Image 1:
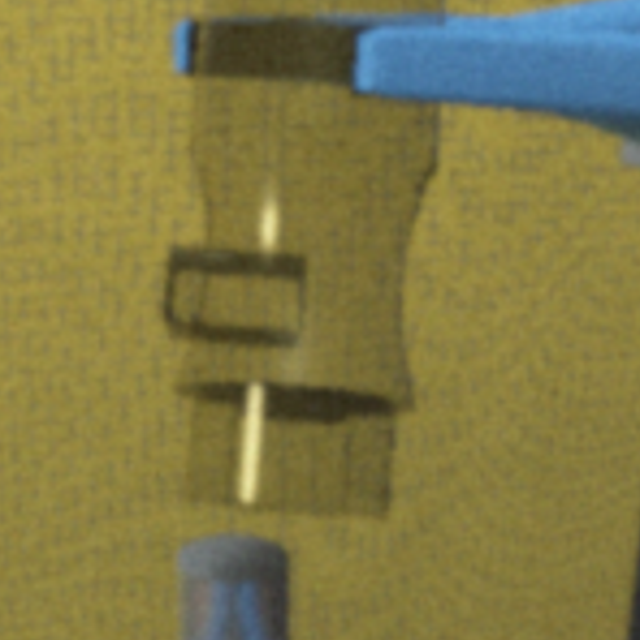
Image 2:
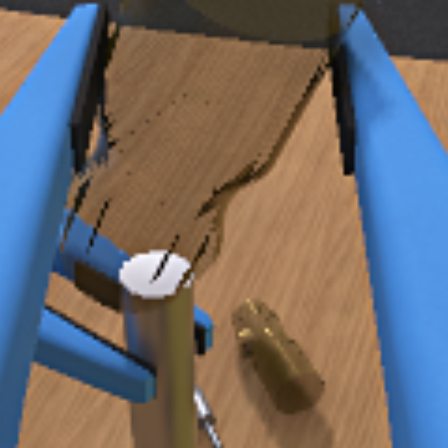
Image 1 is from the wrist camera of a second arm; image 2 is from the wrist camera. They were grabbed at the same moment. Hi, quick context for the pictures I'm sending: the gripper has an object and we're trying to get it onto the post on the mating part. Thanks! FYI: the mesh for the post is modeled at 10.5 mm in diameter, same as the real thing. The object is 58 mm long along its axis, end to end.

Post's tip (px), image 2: (156, 273)
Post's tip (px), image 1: (233, 558)
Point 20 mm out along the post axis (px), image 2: (151, 157)
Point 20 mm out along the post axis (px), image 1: (231, 350)
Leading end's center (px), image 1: (285, 510)
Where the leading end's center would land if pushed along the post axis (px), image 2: (127, 286)
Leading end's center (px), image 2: (125, 256)
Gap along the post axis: 5 mm
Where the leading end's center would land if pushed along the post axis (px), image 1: (284, 564)
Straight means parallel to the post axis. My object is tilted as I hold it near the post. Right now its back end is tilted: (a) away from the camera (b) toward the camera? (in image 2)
b
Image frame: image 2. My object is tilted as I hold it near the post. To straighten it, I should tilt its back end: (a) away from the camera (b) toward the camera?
a
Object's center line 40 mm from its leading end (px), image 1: (318, 89)
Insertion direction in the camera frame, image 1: [0.00, 0.93, 0.38]
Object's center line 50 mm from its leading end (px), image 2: (234, 13)
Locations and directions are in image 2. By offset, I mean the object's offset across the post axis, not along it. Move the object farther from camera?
Yes
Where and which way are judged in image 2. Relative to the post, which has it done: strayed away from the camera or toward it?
toward
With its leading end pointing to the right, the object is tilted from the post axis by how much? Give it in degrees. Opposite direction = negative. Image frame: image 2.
-15
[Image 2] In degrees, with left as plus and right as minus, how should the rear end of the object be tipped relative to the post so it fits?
+15°
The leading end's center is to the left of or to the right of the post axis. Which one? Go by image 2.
Left
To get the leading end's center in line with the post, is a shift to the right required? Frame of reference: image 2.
Yes
